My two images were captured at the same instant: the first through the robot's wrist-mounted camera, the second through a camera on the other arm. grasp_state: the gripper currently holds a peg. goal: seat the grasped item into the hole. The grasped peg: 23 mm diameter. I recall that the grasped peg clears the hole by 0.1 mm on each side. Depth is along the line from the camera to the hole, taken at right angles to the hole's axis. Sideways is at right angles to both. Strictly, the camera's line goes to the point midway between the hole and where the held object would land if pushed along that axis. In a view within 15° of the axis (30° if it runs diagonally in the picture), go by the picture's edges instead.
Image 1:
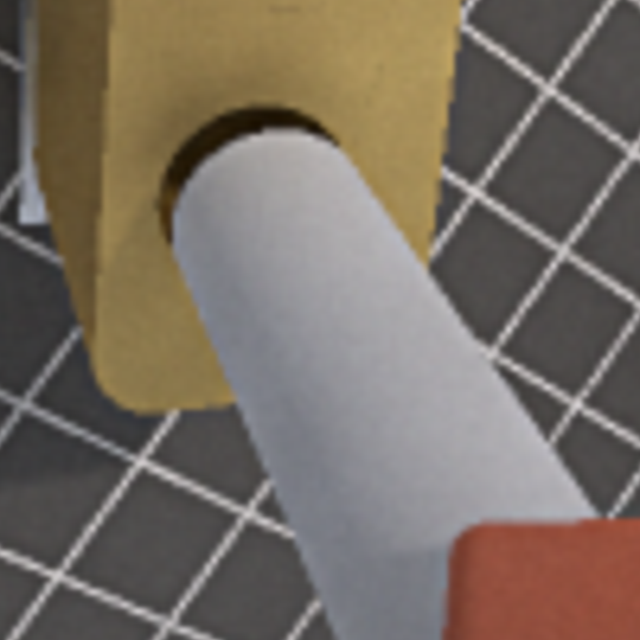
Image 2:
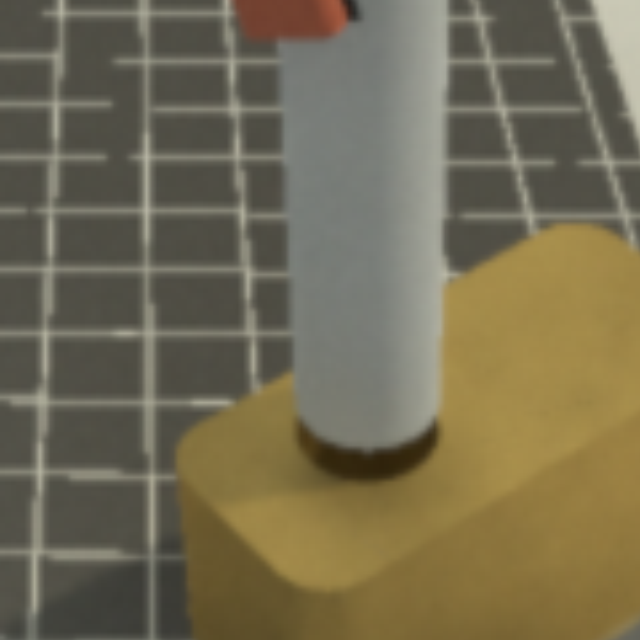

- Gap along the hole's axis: 7.4 mm
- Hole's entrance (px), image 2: x=366, y=429
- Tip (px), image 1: x=270, y=219
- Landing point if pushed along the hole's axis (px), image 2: x=367, y=428
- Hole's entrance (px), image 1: x=255, y=193
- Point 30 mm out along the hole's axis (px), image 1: x=325, y=317
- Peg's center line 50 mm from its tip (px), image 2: x=363, y=153
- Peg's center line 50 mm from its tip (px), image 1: x=410, y=472
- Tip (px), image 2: x=367, y=397
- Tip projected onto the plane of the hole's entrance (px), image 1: x=254, y=192
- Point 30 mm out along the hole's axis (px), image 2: x=366, y=293
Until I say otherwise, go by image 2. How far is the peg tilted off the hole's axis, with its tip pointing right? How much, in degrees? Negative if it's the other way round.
0
